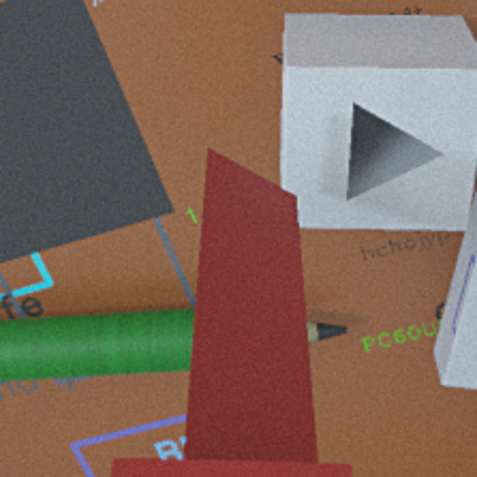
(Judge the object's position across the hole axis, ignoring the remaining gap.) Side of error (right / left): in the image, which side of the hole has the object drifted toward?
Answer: Left
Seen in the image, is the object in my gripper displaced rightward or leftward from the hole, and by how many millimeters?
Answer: Leftward, 24 mm
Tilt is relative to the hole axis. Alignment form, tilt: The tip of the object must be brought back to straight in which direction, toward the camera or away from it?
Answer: The tip must be brought back 3° away from the camera.
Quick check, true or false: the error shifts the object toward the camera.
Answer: True
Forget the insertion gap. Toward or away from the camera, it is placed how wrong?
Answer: Too much toward the camera
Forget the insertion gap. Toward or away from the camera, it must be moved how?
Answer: Away from the camera
